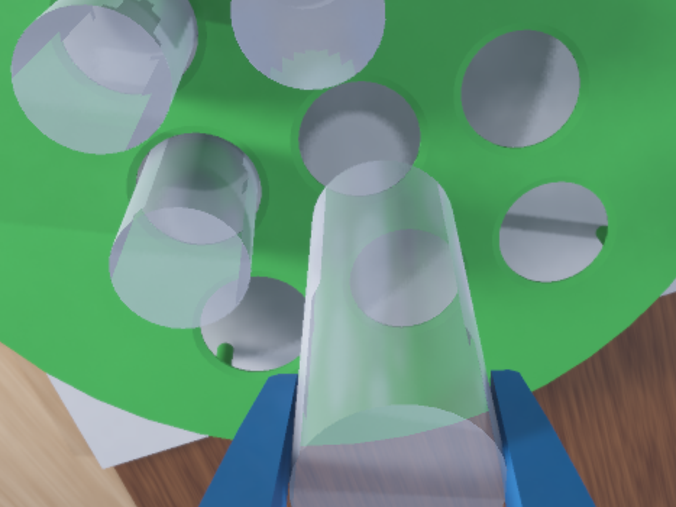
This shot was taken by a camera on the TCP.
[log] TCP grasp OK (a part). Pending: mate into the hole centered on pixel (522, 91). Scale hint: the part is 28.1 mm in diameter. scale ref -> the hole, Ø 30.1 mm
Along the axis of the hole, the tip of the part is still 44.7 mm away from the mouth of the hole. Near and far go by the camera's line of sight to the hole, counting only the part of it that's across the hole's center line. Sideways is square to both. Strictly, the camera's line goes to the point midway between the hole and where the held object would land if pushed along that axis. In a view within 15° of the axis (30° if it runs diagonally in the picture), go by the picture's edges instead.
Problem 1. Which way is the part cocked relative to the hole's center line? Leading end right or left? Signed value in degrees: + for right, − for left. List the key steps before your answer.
Leading end at (383, 222)
50 mm back along its center line: (392, 379)
If it were straight, that would be at (414, 365)
The difference has a component of 26.2 px left
At about 6.59 px/mm, that's 26.2 / 6.59 = 4.0 mm
Its rear end leans asin(4.0 / 50) = 5° that way, so its leading end points right
Answer: 5

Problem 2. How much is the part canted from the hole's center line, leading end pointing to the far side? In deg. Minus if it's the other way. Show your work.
If it were straight, the part would be seen about 26° from end-on
It's seen about 28° from end-on
Its rear end leans 28 - 26 = 2° to the far side, so its leading end points to the near side
Answer: -2
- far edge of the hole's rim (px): (543, 143)
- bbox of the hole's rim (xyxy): [461, 30, 581, 149]
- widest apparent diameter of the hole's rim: 125 px
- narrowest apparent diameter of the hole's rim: 113 px
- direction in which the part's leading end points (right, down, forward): [-0.07, -0.48, 0.88]
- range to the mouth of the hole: 22.0 cm
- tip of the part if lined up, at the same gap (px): (574, 158)
